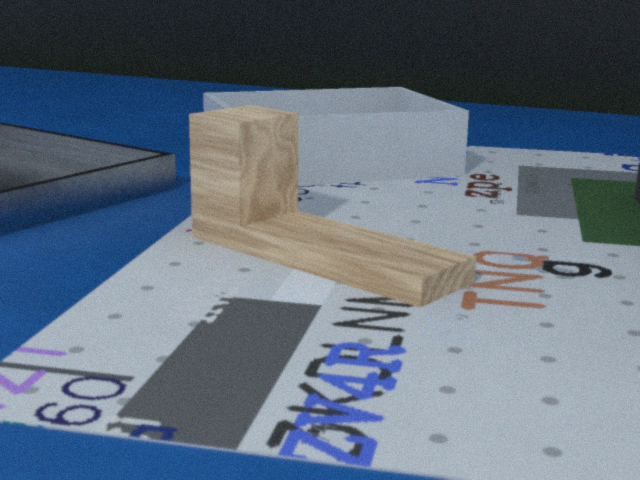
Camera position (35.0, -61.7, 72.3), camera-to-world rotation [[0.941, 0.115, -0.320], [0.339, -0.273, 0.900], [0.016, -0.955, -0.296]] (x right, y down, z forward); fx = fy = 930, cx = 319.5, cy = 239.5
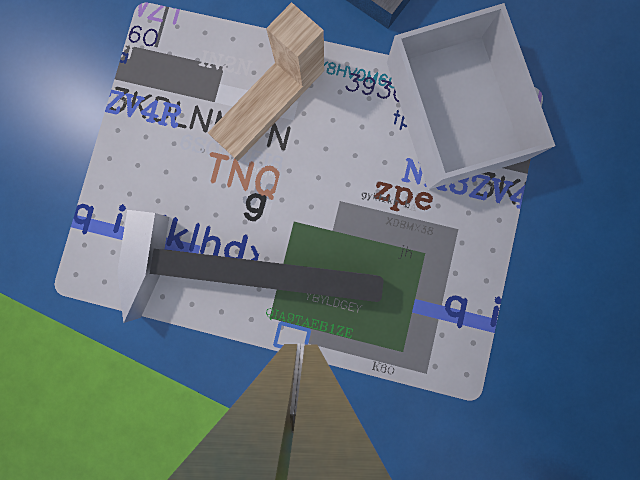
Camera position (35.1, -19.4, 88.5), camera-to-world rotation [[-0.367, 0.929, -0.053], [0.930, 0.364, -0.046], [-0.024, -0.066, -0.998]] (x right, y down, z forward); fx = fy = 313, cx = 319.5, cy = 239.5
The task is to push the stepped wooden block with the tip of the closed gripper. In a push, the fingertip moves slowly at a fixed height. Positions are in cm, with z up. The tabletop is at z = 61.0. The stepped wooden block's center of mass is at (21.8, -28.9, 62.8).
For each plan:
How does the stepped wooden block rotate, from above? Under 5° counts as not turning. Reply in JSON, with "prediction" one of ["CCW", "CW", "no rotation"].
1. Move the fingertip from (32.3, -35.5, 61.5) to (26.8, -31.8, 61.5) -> {"prediction": "no rotation"}
